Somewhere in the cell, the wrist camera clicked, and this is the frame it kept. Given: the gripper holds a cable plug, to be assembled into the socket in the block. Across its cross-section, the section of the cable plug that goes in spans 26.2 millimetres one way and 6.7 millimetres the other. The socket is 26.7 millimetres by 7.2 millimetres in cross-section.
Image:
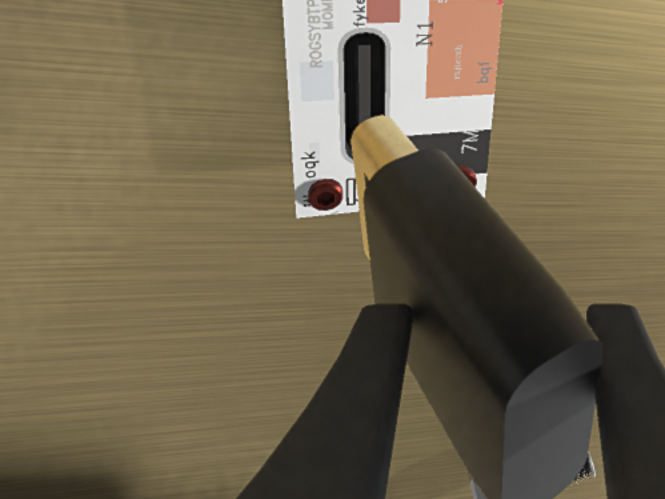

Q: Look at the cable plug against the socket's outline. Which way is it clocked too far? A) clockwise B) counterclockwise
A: B

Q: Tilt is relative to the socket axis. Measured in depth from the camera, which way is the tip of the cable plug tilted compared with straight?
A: Toward the camera

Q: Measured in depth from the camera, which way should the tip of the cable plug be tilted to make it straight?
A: Away from the camera

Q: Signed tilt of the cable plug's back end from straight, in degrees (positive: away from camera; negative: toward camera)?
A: +4°

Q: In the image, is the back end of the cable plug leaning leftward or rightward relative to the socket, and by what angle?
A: Rightward, 18°
